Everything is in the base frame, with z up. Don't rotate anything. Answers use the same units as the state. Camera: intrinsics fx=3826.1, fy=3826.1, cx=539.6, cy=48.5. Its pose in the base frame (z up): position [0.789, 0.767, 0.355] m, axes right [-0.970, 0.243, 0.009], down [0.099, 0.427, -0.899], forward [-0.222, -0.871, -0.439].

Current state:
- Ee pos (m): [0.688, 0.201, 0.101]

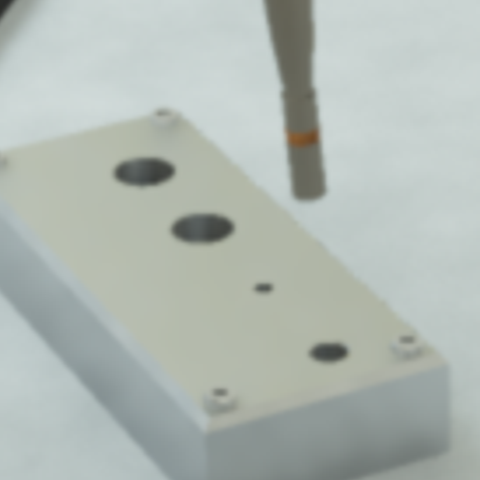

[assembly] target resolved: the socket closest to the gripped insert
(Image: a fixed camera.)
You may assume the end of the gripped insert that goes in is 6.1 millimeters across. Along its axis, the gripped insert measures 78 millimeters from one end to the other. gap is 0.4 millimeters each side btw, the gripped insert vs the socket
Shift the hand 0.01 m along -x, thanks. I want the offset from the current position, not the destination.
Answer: [-0.010, 0.000, 0.000]
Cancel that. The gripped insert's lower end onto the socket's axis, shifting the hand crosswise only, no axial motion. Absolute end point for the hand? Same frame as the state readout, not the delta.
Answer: [0.686, 0.206, 0.101]
